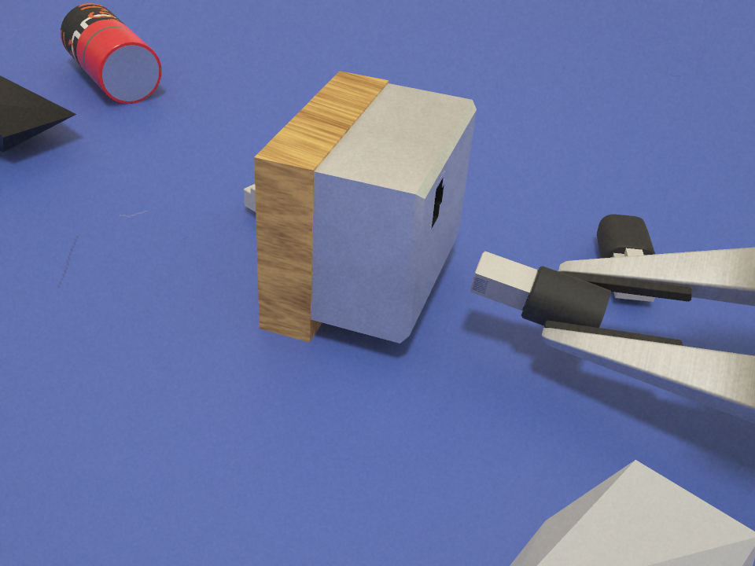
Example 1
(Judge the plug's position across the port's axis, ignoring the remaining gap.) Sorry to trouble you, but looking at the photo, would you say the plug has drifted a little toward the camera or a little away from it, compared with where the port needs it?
away
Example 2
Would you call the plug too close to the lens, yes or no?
No
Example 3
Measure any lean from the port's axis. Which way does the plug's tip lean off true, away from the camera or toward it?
Toward
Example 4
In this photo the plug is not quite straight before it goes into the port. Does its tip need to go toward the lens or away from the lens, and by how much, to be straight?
Away from the lens, 4°
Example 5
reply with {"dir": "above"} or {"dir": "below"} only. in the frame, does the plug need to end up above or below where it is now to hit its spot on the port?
{"dir": "above"}
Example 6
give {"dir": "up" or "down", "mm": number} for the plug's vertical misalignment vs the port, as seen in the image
{"dir": "down", "mm": 15.0}
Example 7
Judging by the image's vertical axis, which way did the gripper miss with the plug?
Down
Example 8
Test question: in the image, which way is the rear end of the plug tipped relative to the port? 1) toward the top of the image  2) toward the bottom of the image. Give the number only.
2
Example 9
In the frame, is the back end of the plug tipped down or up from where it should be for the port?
down
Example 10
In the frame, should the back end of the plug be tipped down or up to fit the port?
up
